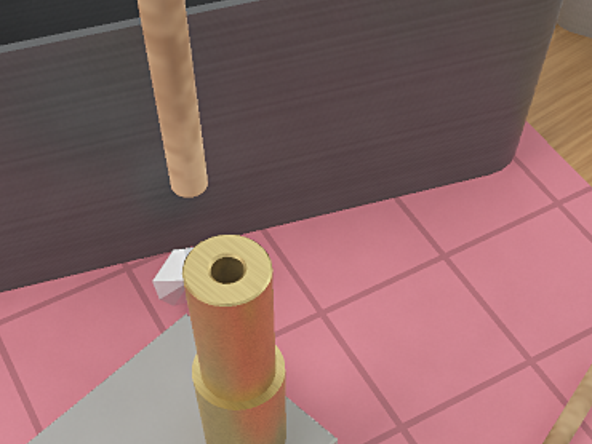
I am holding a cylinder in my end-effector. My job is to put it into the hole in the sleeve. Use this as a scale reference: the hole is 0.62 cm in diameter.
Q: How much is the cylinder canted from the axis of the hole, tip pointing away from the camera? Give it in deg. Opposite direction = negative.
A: 0
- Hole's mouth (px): [227, 268]
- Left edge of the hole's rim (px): [210, 270]
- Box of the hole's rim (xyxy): [210, 255, 243, 281]
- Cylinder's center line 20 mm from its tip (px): [173, 80]
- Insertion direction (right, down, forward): [0.01, 0.49, 0.87]
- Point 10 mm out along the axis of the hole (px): [222, 232]
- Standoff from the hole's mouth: 22.0 mm
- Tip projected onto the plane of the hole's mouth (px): [202, 269]
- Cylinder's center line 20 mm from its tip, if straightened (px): [173, 80]
